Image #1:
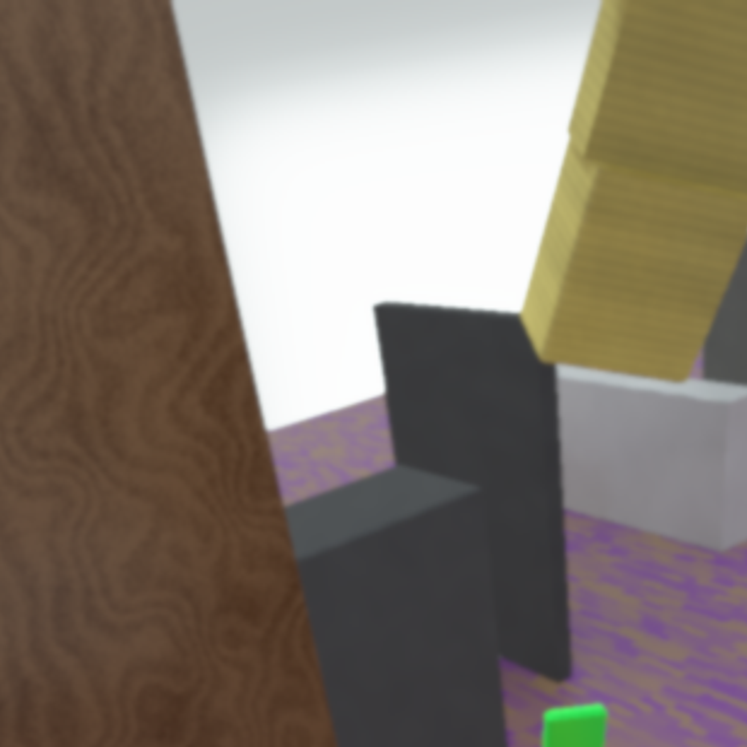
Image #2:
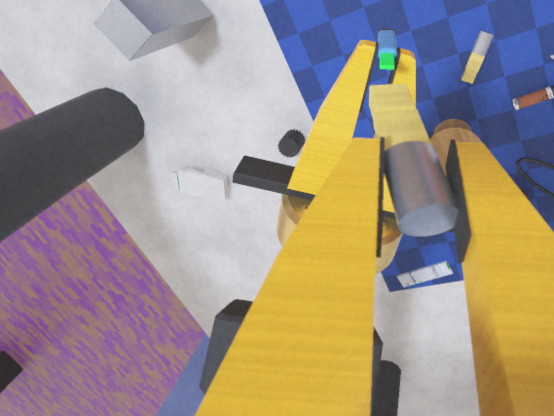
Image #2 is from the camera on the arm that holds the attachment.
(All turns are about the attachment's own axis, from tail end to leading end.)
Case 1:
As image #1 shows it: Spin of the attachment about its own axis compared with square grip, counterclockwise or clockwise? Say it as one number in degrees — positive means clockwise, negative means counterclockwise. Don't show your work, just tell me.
1.6
